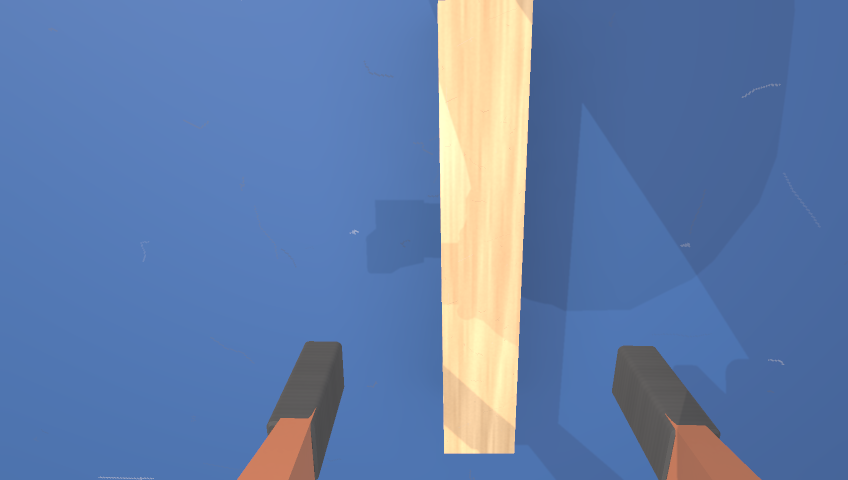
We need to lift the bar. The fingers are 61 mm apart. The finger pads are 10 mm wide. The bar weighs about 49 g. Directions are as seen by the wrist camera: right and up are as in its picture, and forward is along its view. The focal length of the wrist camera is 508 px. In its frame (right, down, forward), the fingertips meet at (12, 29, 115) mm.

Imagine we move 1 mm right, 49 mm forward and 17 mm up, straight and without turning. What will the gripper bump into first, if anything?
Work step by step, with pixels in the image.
Path of the gripper's tip: (478, 367) to (465, 276)
Height above the table: 58 mm to 6 mm
Nothing is in the way.
Answer: Nothing

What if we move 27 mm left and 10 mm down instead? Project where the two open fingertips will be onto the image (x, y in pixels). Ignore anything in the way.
(223, 410) and (492, 415)

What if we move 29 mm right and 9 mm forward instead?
(465, 356) and (718, 360)

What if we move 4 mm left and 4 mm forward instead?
(329, 361) and (590, 365)
